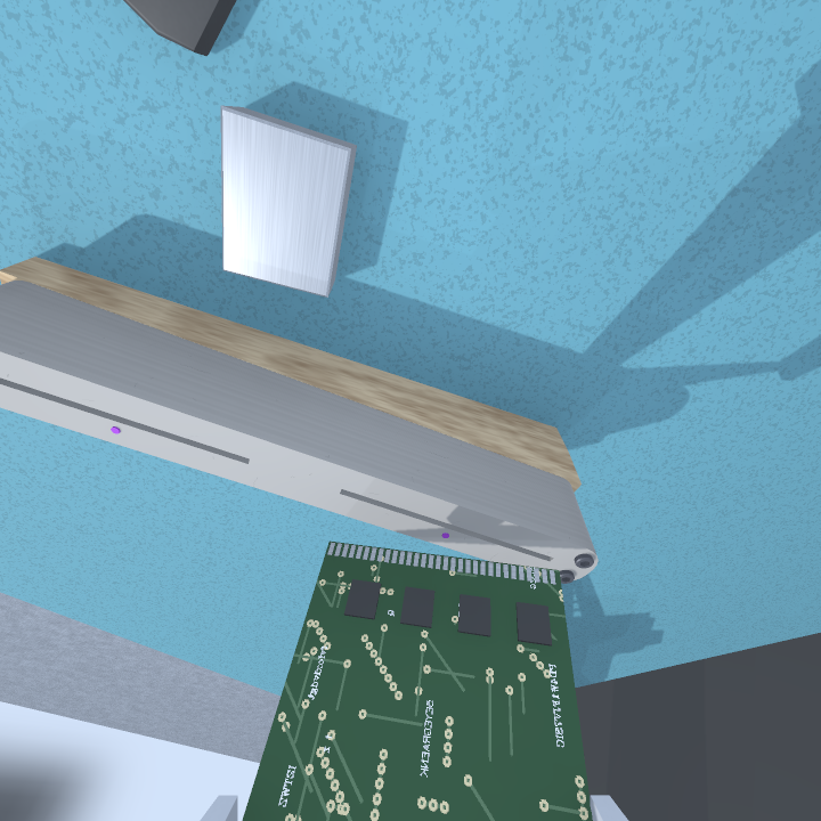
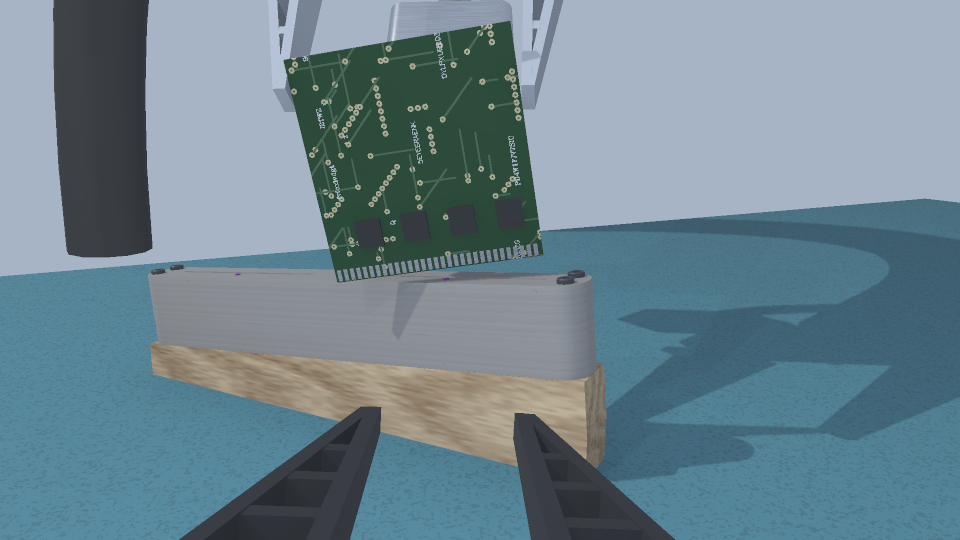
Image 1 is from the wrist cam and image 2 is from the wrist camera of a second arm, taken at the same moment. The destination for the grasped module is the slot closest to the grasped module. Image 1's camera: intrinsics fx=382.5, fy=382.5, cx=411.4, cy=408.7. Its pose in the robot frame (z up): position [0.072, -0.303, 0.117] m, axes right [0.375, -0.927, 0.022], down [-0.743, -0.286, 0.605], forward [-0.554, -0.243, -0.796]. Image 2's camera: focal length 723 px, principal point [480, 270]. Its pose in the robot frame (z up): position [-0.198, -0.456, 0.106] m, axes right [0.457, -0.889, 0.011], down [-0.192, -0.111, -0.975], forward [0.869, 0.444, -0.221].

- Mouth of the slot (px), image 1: [451, 527]
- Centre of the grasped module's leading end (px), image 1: [440, 556]
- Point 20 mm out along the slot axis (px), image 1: [452, 598]
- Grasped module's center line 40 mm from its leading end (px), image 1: [422, 746]
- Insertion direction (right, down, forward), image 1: [0.07, -0.57, 0.82]
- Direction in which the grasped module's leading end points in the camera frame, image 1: [0.14, -0.69, 0.71]
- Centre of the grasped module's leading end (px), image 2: [439, 268]
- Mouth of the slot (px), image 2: [452, 277]
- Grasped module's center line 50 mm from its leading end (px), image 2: [406, 101]
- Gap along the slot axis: 4.2 mm
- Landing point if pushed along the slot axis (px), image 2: [440, 282]
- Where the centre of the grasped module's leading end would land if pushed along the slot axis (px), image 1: [440, 543]

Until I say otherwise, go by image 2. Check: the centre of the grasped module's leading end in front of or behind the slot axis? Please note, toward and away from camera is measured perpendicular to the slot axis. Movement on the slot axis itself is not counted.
In front

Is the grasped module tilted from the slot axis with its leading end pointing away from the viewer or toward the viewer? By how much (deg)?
Away, 9°

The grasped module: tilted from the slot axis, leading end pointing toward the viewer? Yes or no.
No

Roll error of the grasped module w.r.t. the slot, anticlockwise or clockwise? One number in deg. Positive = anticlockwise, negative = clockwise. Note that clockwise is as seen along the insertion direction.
22

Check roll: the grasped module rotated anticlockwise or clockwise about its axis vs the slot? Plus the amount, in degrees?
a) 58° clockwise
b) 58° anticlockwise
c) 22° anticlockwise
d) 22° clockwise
c

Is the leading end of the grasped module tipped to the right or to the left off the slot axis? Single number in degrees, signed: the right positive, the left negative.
5

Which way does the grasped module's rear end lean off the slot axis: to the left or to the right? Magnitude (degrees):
Left, 5°

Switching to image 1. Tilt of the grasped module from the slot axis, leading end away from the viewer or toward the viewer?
Toward

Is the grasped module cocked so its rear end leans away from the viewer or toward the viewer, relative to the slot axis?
Away

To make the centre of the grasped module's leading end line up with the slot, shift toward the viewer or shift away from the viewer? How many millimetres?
Toward, 7.1 mm

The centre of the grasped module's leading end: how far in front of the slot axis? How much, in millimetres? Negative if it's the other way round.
-7.1
